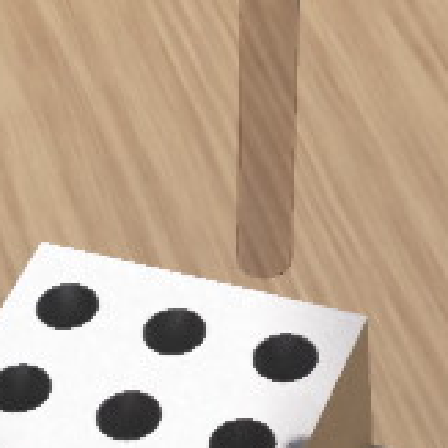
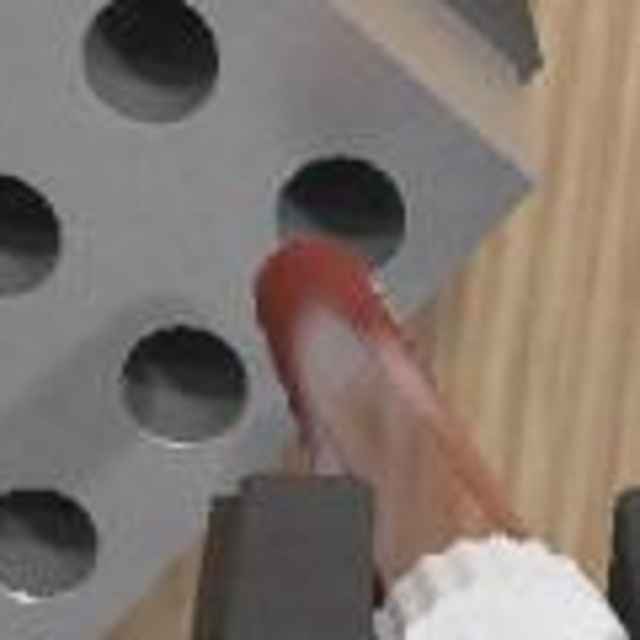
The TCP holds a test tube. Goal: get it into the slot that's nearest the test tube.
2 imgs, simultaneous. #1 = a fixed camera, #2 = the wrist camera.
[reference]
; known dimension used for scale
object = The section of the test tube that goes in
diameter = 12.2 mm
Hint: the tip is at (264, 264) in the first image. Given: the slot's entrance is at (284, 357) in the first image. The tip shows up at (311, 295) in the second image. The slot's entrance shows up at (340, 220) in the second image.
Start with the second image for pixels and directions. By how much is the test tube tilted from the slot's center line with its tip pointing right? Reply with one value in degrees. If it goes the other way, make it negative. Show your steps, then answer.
Tip at (311, 295)
50 mm back along its center line: (378, 432)
If it were straight, that would be at (292, 521)
The difference has a component of 79.5 px right
At about 12.5 px/mm, that's 79.5 / 12.5 = 6.4 mm
Its tail end leans asin(6.4 / 50) = 7° that way, so its tip points left
Answer: -7
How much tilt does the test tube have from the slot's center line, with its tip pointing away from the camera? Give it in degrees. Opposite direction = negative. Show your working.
Tip at (311, 295)
50 mm back along its center line: (378, 432)
If it were straight, that would be at (292, 521)
The difference has a component of 88.9 px closer to the camera
At about 11.23 px/mm, that's 88.9 / 11.23 = 7.9 mm
Its tail end leans asin(7.9 / 50) = 9° that way, so its tip points farther from the camera
Answer: +9
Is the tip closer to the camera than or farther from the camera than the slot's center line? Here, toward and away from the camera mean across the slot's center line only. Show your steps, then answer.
The second image: tip at (311, 295), slot at (340, 220)
The first image: tip at (264, 264), slot at (284, 357)
Let g be the gap along the axis, d the offset away from the second image's camera, and s the offset to the right in the second image
s ≈ -2.5 mm
In the second image it looks 7.8 mm out along the axis: 0.33 g + 0.94 d + 0.01 s = 7.8
In the first image it looks 20.9 mm out along the axis: 0.68 g - 0.71 d + 0.17 s = 20.9
Solving: g = 29.3 mm, d = -2.0 mm
Answer: Closer
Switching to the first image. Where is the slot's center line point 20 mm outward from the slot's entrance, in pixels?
(280, 296)
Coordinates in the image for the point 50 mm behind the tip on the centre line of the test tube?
(268, 67)
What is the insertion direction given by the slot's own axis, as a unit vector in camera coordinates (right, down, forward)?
[0.09, 0.69, 0.72]
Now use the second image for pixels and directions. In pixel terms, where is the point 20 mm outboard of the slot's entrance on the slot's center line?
(336, 283)
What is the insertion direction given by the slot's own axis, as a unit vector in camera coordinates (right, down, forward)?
[-0.04, -0.42, 0.91]
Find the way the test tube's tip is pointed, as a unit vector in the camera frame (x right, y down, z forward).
[-0.18, -0.27, 0.95]
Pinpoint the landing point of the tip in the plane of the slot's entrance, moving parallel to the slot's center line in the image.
(319, 201)
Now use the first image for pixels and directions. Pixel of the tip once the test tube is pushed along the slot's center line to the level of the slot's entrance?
(271, 354)
